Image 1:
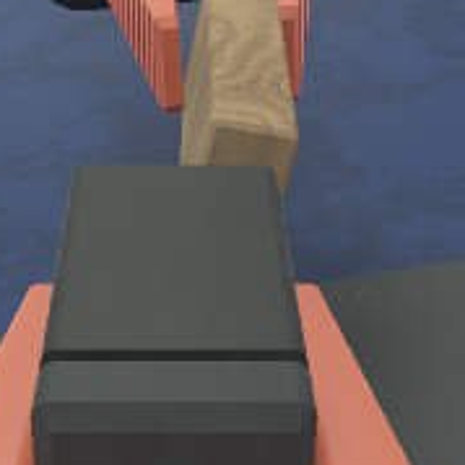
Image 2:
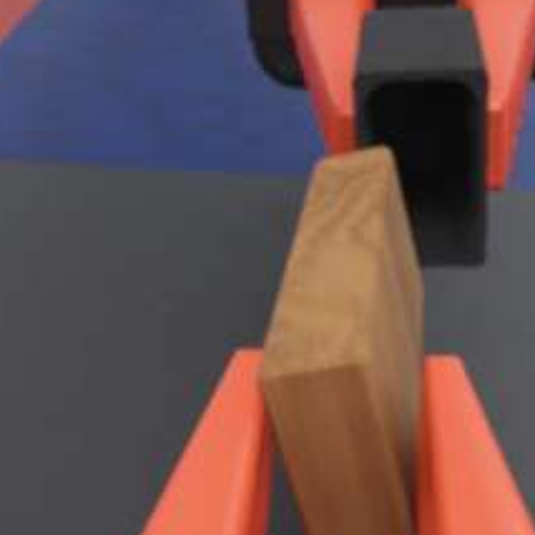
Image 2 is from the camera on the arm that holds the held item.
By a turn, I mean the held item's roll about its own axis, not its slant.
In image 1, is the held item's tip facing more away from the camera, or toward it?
toward
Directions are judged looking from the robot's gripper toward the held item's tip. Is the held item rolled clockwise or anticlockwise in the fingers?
anticlockwise
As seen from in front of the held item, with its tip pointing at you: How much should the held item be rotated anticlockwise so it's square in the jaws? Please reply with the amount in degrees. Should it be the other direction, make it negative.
15
